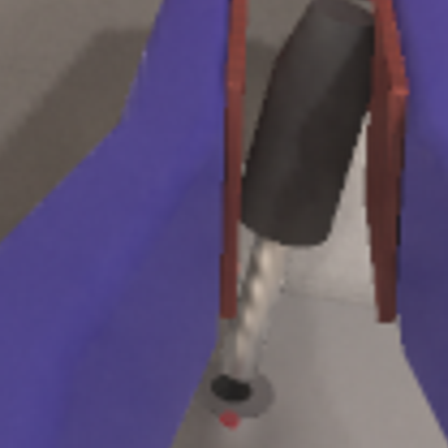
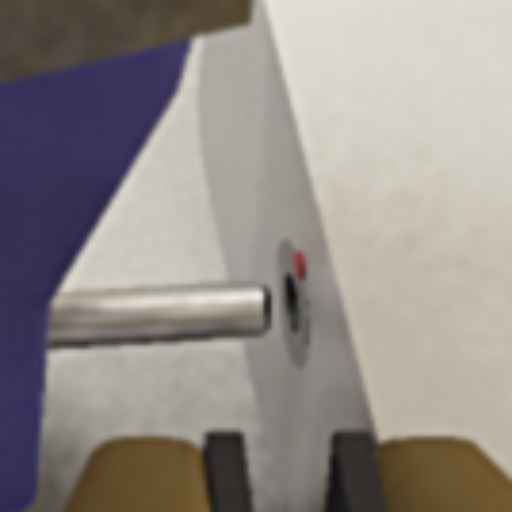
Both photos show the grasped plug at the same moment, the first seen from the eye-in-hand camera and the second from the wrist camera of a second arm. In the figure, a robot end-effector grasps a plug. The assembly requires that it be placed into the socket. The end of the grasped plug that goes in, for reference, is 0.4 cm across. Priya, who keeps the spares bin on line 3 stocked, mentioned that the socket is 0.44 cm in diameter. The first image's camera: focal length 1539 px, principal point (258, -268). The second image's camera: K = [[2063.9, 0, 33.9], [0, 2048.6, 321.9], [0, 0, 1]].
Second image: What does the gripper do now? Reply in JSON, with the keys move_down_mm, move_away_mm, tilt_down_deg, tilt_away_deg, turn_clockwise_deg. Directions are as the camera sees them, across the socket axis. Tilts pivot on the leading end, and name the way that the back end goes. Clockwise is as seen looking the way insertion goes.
{"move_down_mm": -0.1, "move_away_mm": -0.7, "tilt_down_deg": 3, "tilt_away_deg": -4, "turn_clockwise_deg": 0}
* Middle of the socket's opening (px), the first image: (231, 389)
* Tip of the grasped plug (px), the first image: (236, 372)
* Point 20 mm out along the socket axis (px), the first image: (266, 217)
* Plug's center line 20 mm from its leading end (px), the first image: (286, 200)
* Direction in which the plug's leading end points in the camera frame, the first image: [-0.26, 0.95, 0.19]
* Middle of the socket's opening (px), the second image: (292, 303)
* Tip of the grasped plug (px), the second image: (269, 307)
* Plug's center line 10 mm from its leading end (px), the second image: (124, 316)
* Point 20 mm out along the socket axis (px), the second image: (3, 336)
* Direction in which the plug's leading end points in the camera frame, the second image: [1.00, -0.06, 0.02]
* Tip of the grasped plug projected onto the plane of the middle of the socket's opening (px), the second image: (290, 305)
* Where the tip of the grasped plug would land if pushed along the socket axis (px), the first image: (233, 385)
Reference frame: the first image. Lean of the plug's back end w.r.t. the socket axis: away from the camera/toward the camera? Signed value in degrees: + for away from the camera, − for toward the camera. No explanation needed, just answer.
2
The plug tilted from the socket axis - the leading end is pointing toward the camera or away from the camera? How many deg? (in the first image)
Toward, 2°
